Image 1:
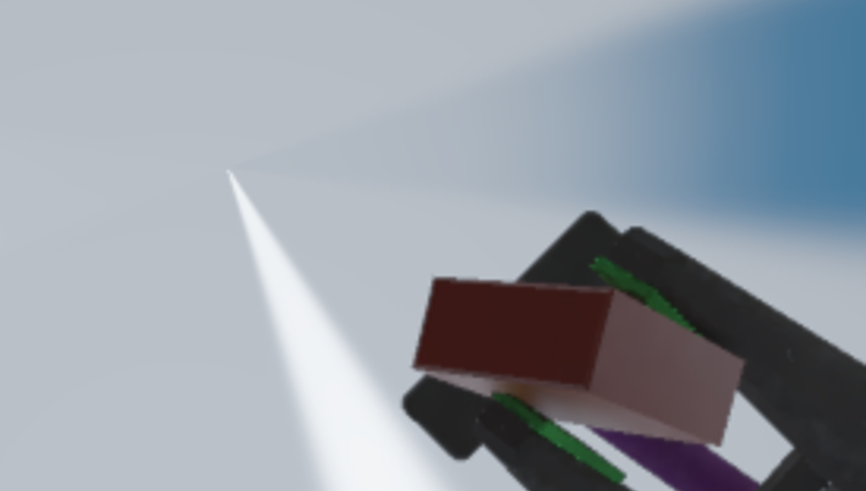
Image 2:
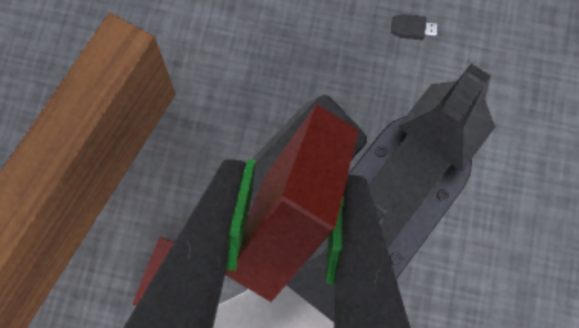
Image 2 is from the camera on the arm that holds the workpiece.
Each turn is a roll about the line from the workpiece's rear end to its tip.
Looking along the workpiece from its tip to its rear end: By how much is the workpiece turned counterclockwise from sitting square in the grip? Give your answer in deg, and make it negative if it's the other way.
+25
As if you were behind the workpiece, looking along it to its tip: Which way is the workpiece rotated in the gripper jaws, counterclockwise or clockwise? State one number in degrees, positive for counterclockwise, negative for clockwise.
-25
